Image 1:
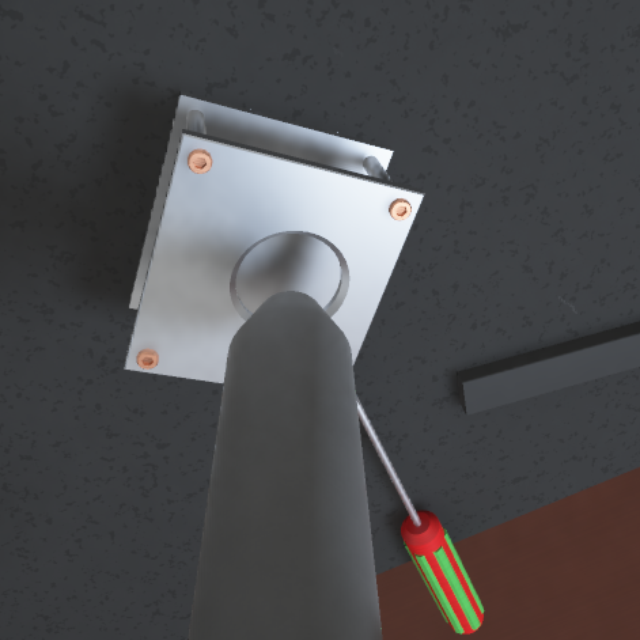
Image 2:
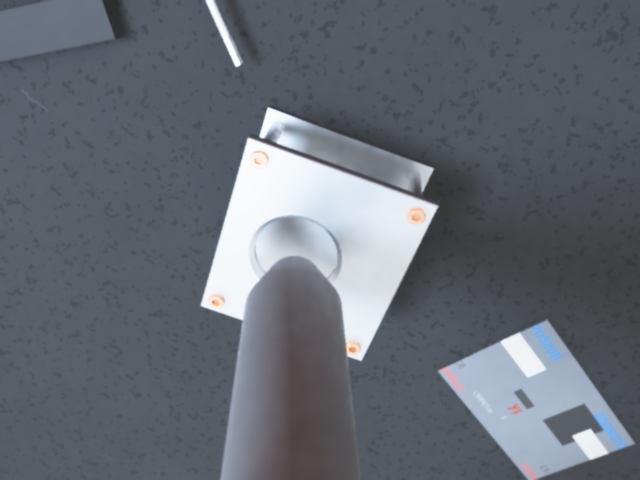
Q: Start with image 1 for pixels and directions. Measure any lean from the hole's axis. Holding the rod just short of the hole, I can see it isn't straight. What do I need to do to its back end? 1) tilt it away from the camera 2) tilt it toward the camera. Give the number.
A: 1

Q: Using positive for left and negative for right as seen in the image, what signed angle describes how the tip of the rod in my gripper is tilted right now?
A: -8.4°

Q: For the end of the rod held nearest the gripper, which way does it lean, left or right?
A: left

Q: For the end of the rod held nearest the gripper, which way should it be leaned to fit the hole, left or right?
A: right

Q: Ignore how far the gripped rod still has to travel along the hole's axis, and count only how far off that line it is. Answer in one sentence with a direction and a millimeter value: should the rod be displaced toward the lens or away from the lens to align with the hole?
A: It should be displaced 1 mm toward the lens.

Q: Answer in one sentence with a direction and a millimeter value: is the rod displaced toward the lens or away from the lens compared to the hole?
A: It is displaced 1 mm away from the lens.

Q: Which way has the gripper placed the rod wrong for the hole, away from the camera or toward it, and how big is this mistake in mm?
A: Away from the camera, 1 mm.

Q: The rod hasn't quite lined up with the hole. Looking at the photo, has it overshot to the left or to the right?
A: It has overshot to the left.
